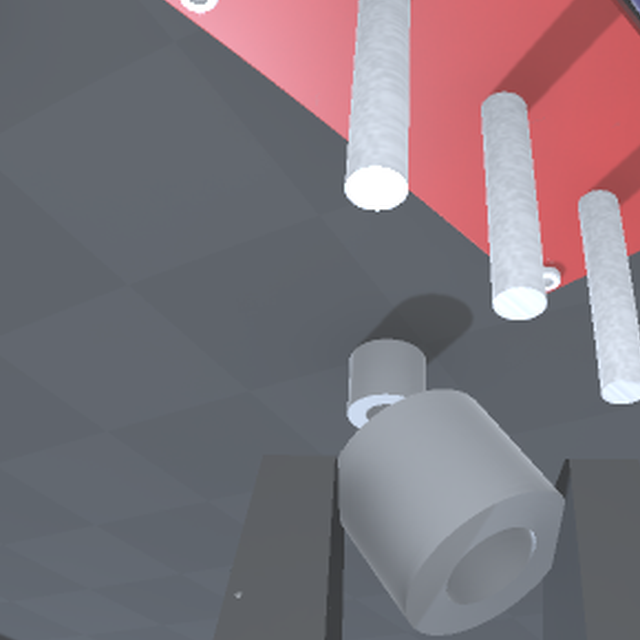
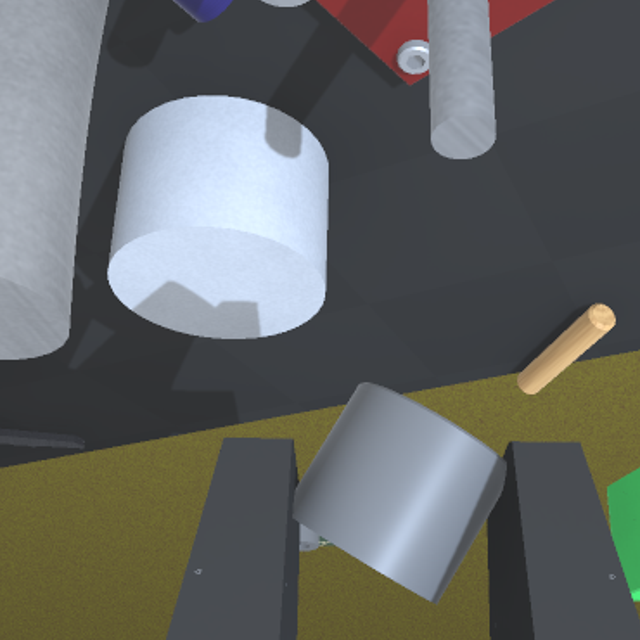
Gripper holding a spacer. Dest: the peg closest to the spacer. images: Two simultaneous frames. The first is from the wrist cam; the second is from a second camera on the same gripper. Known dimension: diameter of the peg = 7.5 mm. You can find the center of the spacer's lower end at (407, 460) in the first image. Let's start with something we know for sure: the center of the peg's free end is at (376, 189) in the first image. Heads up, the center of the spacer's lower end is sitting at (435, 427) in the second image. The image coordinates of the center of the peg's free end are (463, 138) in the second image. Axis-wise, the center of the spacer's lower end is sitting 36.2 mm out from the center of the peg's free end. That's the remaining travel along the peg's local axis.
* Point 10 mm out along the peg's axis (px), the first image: (374, 252)
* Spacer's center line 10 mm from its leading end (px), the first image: (462, 529)
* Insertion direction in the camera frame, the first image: [0.01, -0.87, 0.49]
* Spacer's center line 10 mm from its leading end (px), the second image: (384, 514)
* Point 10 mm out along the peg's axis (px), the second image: (466, 210)
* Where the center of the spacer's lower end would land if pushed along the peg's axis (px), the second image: (428, 136)
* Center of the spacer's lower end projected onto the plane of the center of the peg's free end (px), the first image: (410, 190)

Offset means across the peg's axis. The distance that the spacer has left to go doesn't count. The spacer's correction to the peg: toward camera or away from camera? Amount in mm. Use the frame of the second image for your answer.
Away from camera, 0.6 mm.

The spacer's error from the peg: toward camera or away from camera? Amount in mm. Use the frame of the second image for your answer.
Toward camera, 0.6 mm.

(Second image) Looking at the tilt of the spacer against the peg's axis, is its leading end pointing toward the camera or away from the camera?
Toward

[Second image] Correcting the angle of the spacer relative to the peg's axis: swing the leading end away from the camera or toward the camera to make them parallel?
Away

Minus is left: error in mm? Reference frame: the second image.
-3.9 mm

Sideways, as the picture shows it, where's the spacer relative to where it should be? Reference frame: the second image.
Too far left

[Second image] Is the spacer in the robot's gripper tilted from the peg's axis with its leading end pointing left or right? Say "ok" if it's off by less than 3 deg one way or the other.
Right

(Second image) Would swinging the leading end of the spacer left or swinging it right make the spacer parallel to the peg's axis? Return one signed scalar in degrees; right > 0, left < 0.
-32
